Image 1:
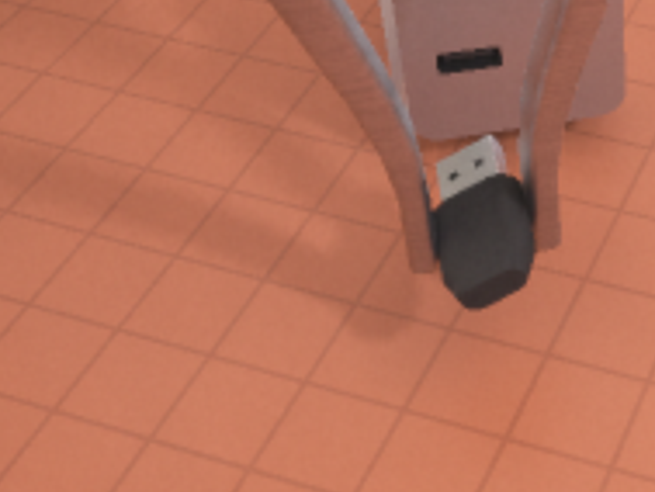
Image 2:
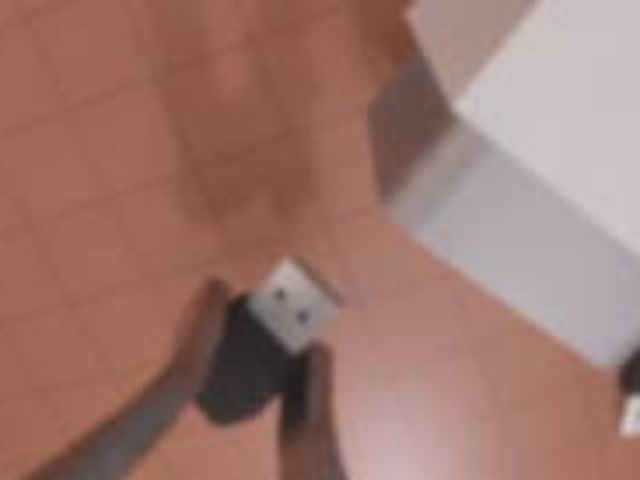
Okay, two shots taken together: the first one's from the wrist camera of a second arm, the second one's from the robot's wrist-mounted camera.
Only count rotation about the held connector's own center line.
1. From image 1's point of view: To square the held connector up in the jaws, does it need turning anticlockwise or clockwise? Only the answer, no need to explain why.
clockwise
